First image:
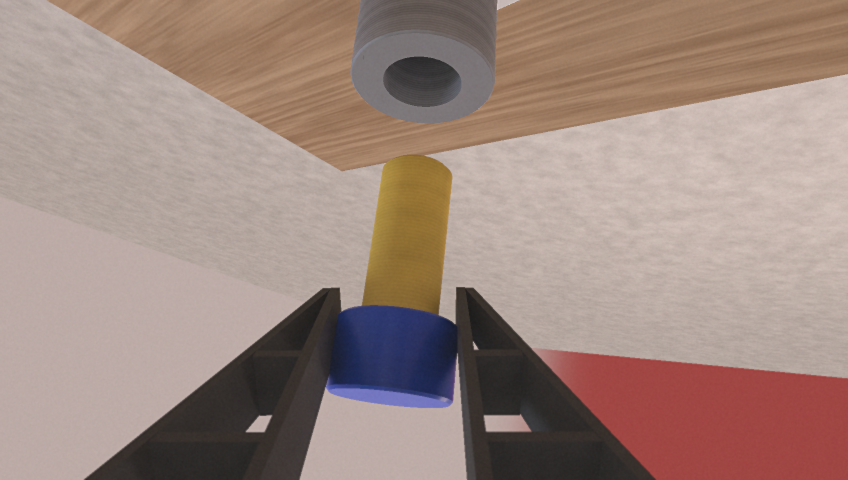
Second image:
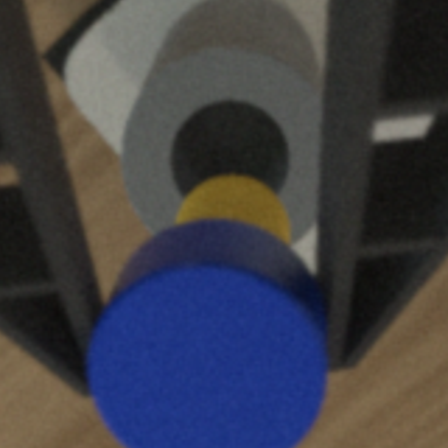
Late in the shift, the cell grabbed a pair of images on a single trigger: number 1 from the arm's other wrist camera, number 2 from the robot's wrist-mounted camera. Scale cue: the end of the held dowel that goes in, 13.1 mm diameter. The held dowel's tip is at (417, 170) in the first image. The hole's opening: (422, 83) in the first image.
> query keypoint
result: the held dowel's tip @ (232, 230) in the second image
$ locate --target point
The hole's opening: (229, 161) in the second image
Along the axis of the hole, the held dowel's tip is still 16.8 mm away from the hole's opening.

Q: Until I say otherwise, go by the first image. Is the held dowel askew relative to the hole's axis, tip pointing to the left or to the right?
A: Right

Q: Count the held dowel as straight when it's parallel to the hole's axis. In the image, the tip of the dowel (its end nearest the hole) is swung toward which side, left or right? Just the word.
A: right

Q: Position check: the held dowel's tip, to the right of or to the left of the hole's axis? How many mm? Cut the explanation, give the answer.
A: Right, 0.6 mm

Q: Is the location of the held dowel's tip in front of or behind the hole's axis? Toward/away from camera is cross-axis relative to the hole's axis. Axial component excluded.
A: Behind

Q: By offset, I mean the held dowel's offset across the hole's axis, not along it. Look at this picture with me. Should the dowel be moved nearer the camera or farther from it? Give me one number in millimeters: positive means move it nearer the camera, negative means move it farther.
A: +3.9 mm
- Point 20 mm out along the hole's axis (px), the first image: (414, 174)
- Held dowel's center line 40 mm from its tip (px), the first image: (390, 387)
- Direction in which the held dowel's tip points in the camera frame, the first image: [0.11, -0.92, 0.37]
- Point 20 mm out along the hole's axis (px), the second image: (226, 204)
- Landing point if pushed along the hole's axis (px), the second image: (234, 191)
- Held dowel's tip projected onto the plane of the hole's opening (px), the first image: (424, 95)
